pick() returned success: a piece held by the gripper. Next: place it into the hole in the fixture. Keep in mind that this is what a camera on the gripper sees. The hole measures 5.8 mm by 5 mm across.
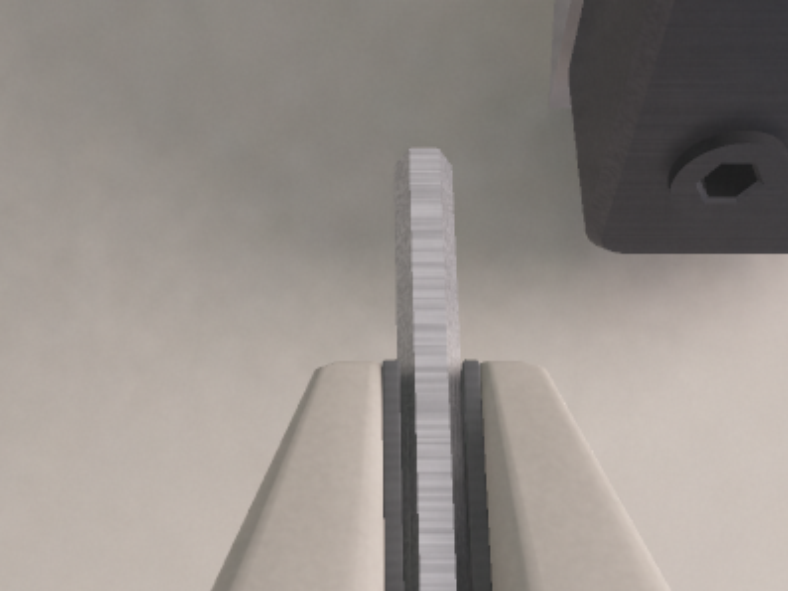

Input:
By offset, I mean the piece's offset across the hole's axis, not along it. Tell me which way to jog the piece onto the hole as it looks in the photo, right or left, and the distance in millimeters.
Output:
Right, 28.4 millimeters
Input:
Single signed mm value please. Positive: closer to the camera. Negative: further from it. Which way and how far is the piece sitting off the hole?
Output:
16.1
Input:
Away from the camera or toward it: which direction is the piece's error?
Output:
Toward the camera.
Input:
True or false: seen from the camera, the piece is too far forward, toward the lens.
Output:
True
